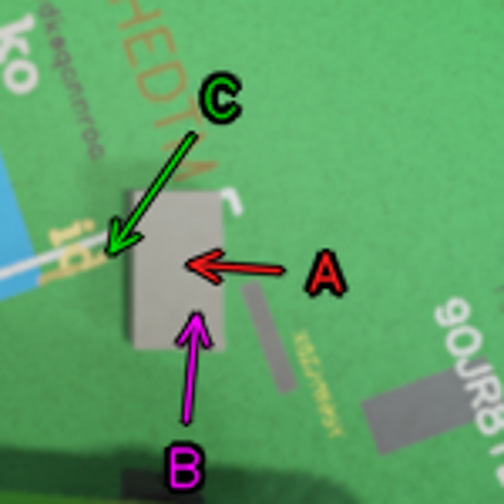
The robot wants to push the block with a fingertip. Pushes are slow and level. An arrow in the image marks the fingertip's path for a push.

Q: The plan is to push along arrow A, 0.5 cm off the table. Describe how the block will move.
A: It slides along with almost no turn.
